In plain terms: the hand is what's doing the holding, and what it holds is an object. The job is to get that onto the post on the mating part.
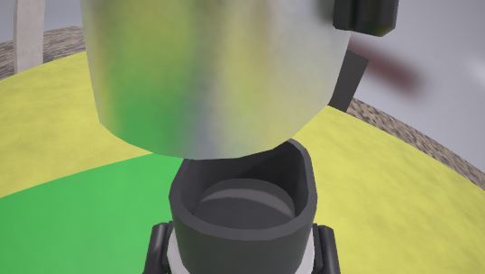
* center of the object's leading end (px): [225, 83]
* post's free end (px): [246, 168]
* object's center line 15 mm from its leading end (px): [231, 19]
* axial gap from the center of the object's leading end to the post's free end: 23 mm
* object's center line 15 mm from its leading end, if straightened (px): [225, 18]
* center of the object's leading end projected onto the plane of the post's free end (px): [225, 169]
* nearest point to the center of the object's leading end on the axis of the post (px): [250, 83]
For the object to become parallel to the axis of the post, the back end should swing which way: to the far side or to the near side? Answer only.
far side
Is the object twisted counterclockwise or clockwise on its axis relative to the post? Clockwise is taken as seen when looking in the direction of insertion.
clockwise
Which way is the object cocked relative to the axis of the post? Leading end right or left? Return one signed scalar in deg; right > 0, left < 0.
-5
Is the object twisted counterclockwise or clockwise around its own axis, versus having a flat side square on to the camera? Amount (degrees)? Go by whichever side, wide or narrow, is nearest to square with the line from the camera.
clockwise, 35°
